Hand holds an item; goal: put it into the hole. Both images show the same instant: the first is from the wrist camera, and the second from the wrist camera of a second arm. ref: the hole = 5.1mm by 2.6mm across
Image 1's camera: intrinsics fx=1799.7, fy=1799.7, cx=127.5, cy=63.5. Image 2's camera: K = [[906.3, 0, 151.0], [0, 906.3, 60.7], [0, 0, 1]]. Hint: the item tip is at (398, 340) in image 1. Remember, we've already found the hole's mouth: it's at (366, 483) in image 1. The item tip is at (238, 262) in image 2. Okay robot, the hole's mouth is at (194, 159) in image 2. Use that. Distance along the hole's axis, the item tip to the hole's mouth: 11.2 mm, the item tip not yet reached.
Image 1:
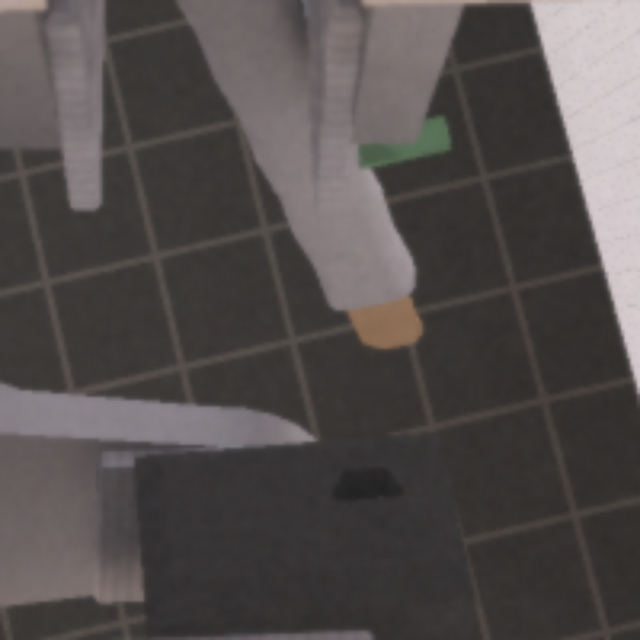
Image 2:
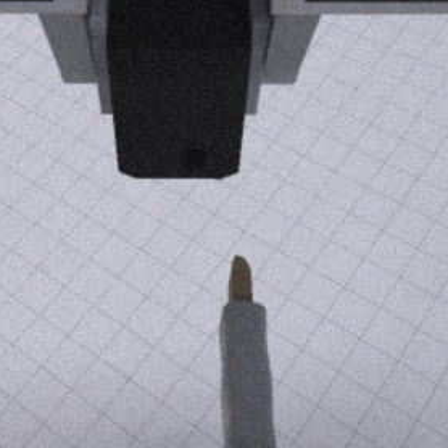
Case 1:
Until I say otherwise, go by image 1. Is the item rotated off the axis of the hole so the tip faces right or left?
Right
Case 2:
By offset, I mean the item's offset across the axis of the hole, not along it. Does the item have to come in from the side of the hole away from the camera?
Yes
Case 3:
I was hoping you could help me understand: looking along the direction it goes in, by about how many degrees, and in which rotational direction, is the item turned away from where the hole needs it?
4.5° clockwise
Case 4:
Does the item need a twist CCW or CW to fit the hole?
It needs a 4.5° twist CCW.
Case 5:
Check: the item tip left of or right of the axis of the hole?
Right
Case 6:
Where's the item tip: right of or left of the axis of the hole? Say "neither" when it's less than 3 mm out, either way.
neither
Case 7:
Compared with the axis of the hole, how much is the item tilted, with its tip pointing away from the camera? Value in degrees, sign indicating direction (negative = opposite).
4.6
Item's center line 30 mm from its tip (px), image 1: (273, 75)
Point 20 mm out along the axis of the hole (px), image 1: (377, 321)
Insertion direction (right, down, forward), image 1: [0.06, 0.71, 0.71]
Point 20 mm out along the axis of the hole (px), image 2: (196, 334)
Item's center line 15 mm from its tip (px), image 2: (245, 385)
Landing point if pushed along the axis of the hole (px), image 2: (235, 171)
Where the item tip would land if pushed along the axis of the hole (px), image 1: (391, 427)
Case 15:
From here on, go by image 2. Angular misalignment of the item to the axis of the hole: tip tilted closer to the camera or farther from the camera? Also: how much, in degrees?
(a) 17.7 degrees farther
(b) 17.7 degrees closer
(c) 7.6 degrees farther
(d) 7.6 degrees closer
a
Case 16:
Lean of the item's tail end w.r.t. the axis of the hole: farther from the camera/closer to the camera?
Closer
